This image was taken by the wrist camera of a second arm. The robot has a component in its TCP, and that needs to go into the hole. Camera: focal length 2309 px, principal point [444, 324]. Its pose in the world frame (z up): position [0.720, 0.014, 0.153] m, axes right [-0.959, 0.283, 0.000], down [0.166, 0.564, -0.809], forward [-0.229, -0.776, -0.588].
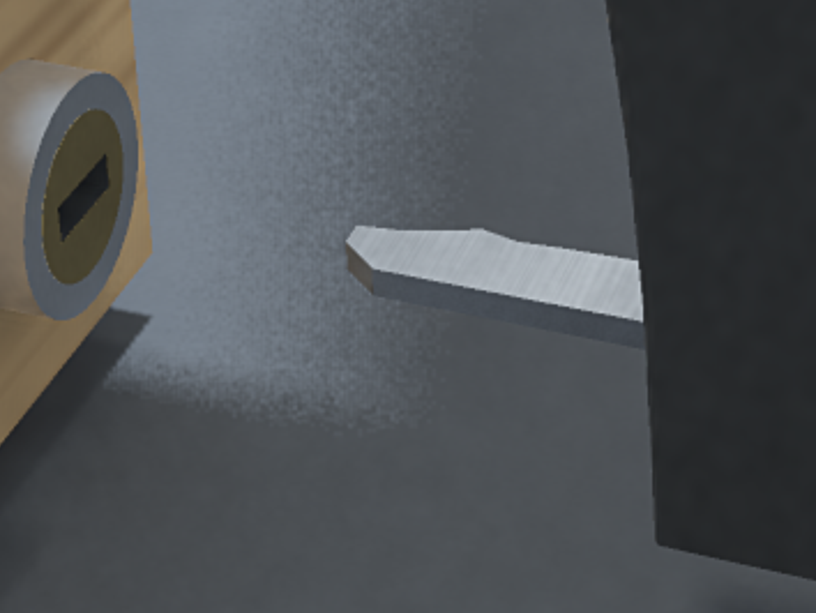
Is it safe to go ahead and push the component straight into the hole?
Yes. It's lined up and straight, so guide it straight in.
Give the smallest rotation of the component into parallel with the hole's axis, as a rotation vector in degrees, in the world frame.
[0, 0, 0]
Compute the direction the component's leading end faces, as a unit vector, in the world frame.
[0.82, -0.58, 0.00]
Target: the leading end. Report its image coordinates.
[351, 246]
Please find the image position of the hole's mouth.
[83, 197]
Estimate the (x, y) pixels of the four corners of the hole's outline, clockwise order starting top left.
[105, 152], [109, 186], [61, 242], [56, 207]
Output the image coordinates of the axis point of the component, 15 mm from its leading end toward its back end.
[549, 285]
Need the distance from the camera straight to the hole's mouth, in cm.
17.6 cm
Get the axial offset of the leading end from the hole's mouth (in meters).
0.0216
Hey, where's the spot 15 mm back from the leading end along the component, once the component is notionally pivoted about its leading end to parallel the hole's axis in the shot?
[549, 285]
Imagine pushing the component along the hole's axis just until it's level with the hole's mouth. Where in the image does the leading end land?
[82, 194]
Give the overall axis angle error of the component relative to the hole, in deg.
0
